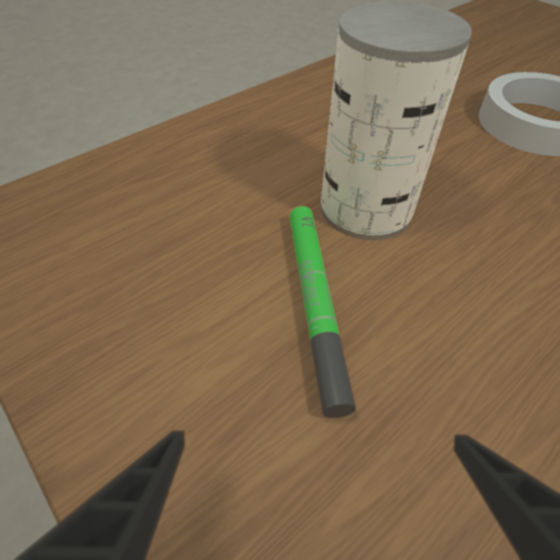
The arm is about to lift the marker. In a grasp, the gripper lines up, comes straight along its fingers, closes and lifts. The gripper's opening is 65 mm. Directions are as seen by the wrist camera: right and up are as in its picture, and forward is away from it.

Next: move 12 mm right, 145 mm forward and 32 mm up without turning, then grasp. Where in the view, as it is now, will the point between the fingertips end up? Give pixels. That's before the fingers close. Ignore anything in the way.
[317, 292]

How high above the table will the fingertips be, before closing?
11 mm

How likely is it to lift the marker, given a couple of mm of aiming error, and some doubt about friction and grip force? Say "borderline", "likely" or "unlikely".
likely

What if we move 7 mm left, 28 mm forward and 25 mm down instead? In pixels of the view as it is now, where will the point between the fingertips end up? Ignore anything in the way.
[289, 488]

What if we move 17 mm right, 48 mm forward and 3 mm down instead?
[354, 398]

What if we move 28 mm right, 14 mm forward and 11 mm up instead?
[416, 379]

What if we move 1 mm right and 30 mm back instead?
[341, 503]

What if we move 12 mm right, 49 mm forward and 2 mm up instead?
[340, 382]

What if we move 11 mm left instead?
[273, 440]

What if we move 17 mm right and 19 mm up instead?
[387, 361]
